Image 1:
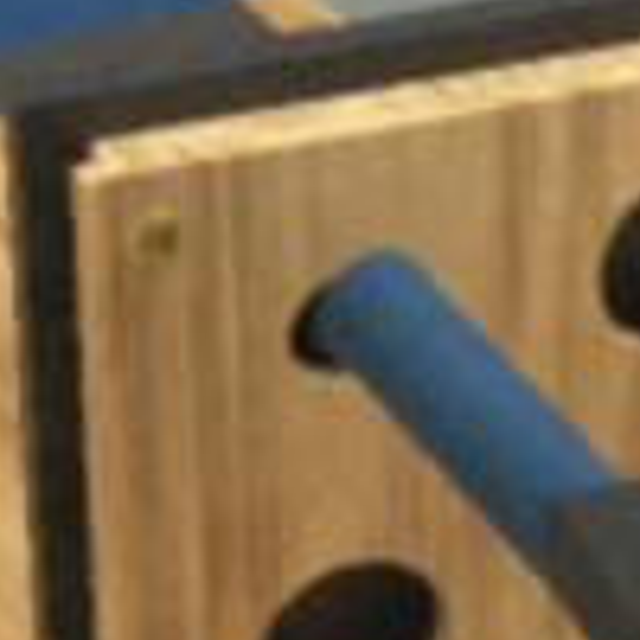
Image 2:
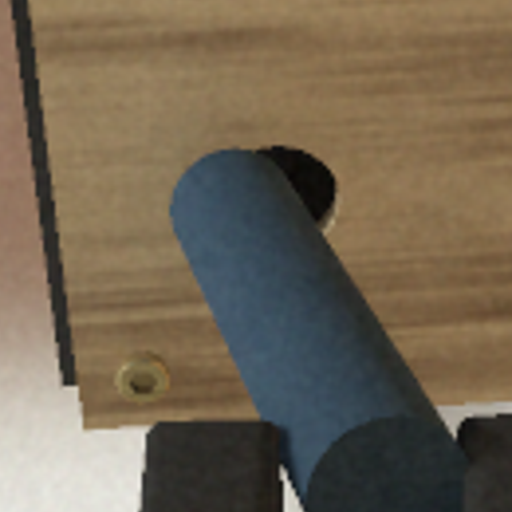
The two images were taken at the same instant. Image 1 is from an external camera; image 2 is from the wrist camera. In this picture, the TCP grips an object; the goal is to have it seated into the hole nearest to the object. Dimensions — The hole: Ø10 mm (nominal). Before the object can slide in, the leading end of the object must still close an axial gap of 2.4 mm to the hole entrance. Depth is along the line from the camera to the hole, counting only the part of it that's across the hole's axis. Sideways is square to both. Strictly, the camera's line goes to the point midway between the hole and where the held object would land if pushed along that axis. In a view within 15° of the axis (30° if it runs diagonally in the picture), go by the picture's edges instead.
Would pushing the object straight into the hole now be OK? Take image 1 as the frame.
No. Swing the object's rear end 4 degrees left and 13 degrees towards the camera, pivoting on its tip. Move the object 2.7 mm left and 2.5 mm away from the camera. Then push it straight in.
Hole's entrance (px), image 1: (347, 330)
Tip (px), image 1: (368, 301)
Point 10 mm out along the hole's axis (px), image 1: (391, 389)
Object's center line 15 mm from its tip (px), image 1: (468, 408)
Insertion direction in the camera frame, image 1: [-0.31, -0.37, 0.87]
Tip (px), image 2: (232, 208)
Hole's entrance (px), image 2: (277, 202)
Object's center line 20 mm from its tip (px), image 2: (284, 303)
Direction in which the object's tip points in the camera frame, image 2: [-0.26, -0.42, 0.87]
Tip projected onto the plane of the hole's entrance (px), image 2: (231, 193)
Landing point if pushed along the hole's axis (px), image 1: (358, 288)
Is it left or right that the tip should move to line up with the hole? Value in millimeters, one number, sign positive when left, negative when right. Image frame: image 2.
-3.6
